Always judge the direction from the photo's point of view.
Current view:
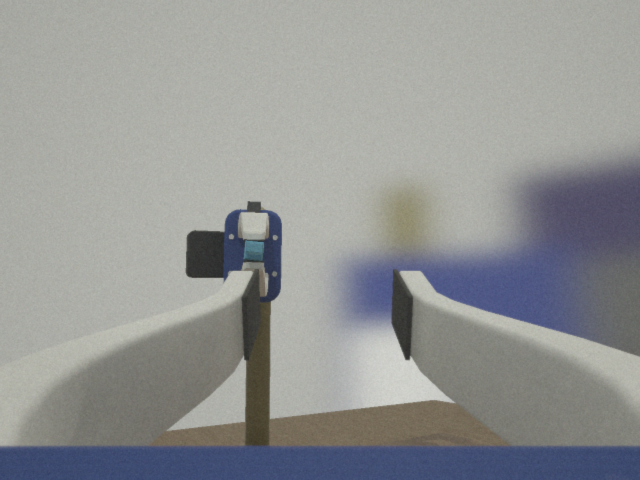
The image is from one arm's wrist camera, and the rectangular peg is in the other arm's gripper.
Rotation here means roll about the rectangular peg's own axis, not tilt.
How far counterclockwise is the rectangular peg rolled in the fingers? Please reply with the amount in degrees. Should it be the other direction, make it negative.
-4.3
